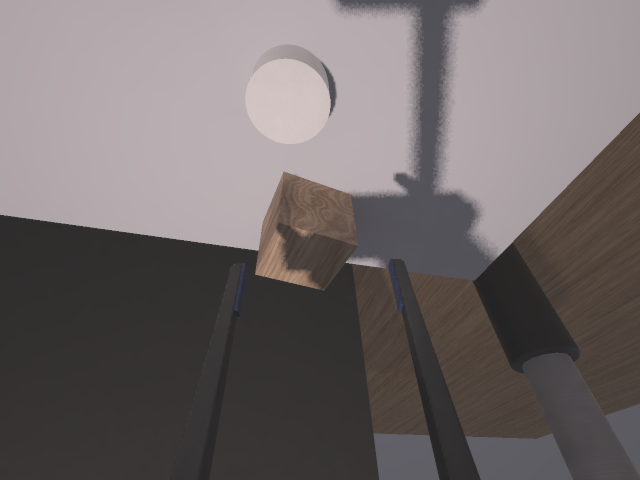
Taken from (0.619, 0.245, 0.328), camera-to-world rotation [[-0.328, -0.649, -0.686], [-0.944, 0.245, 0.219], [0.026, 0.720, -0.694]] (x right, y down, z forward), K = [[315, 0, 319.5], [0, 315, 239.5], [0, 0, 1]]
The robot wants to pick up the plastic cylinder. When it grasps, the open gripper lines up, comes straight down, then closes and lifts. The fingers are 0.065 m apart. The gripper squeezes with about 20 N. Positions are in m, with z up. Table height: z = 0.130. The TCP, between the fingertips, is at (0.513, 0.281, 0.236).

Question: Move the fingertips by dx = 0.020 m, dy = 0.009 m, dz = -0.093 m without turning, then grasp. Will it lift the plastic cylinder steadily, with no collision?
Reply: No

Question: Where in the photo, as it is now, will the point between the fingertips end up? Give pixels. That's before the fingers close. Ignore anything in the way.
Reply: (290, 134)

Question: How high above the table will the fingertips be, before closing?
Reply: 0.013 m
